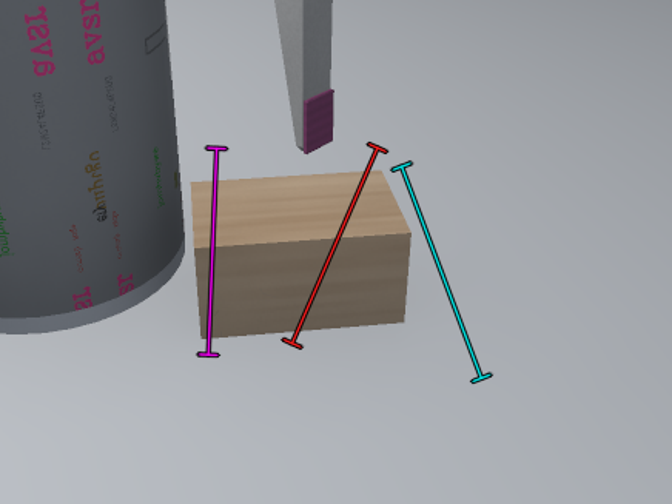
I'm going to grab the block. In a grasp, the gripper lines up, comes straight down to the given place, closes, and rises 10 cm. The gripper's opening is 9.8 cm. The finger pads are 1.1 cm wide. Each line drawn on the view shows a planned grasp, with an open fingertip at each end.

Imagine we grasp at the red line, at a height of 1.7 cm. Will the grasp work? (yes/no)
yes
